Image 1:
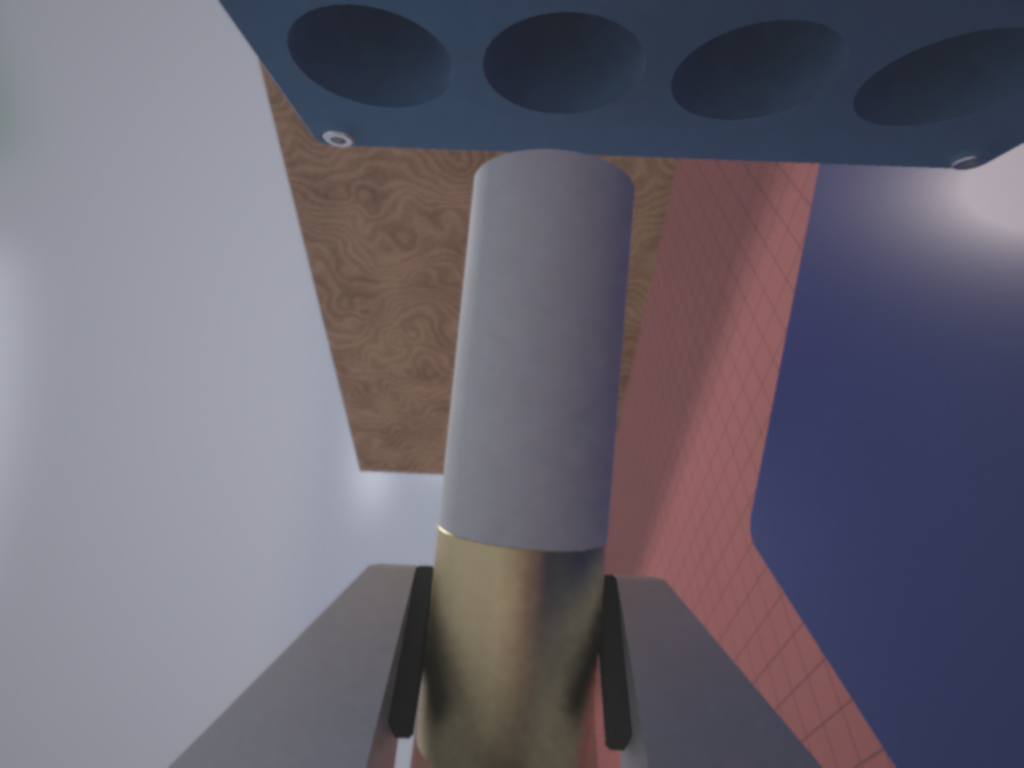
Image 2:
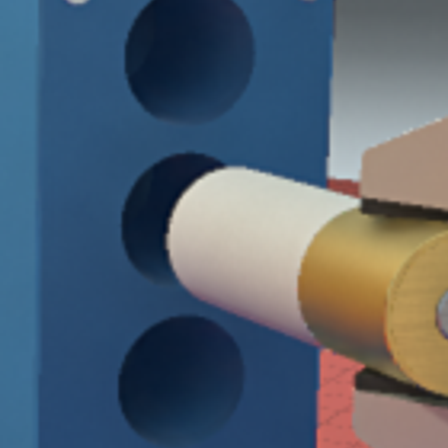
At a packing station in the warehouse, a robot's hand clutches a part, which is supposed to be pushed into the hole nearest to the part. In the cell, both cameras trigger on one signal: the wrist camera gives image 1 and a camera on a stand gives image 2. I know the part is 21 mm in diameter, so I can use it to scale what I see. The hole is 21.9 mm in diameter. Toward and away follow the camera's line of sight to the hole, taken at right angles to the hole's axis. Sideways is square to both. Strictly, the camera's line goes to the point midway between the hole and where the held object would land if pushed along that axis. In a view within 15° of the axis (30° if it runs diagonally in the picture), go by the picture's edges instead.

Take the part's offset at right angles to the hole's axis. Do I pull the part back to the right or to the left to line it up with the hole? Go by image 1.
right
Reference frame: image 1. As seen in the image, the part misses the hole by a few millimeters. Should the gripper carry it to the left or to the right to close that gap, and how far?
To the right, 0.7 mm
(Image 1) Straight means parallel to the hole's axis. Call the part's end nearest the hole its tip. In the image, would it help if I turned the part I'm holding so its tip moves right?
No
